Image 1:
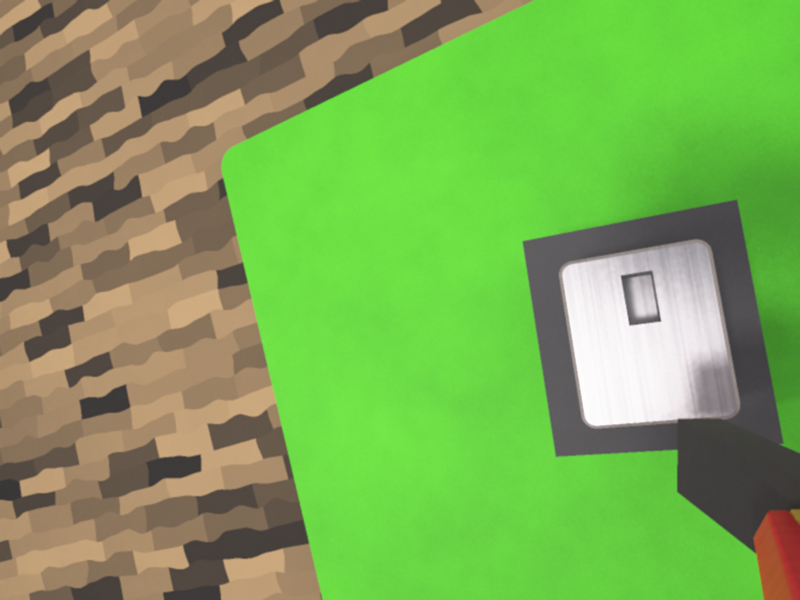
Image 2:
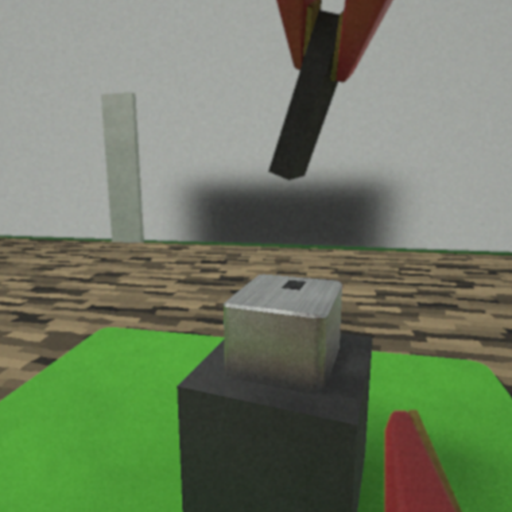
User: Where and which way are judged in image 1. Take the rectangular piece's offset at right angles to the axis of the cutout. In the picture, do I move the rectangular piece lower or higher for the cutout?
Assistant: Move it higher in the picture.
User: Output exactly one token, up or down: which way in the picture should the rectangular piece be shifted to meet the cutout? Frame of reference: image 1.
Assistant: up
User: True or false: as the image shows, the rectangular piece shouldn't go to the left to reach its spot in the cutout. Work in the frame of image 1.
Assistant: False
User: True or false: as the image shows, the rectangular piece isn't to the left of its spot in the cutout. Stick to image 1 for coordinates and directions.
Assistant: True
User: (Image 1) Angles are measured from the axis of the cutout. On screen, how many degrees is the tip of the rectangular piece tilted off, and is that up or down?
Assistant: 3.9°, up
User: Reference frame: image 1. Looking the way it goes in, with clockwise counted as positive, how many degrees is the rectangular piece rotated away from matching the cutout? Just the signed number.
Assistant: +8.5
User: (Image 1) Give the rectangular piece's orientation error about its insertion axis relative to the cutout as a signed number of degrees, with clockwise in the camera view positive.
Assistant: 8.5°
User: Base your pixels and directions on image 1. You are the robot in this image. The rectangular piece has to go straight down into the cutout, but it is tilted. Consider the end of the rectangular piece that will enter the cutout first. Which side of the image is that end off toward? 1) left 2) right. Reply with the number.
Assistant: 1
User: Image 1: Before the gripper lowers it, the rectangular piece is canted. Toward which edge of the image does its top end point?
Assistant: Right
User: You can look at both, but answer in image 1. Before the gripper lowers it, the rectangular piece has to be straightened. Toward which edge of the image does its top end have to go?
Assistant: Left
